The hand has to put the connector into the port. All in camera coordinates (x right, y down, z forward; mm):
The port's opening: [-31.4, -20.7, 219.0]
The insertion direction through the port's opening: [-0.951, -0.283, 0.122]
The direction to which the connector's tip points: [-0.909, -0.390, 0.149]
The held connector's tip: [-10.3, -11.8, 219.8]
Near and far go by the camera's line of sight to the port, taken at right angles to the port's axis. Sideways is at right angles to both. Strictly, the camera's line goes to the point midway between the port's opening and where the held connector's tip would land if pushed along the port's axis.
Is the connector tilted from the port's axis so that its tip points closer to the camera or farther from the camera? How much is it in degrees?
1.9° farther
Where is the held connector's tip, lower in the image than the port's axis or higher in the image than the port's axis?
Lower
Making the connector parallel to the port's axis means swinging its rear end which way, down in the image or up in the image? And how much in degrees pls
6.5° up
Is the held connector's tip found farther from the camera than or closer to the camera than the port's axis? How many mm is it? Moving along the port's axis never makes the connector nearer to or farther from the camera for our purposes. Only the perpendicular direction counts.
3.5 mm farther
